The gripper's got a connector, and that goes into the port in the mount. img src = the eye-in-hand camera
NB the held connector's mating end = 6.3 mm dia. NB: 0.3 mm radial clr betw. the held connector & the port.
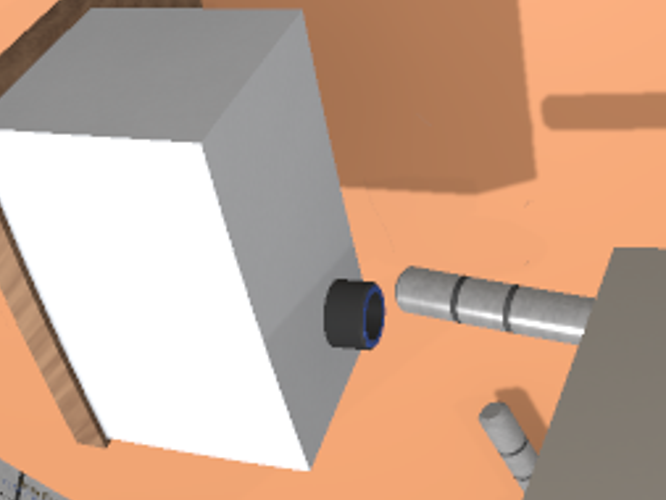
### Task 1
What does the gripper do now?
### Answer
Tilt the connector's tail end 6 deg up in the image and 10 deg away from the camera, pivoting on its tip. Move the connector 4.3 mm down in the image and 1.1 mm away from the camera. Then push it straight in.
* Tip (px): [402, 287]
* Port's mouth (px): [374, 316]
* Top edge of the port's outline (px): [375, 291]
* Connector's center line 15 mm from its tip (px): [502, 306]
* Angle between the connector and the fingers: 74 deg
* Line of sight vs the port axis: 70 deg
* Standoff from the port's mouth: 4.2 mm
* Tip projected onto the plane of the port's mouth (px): [373, 285]
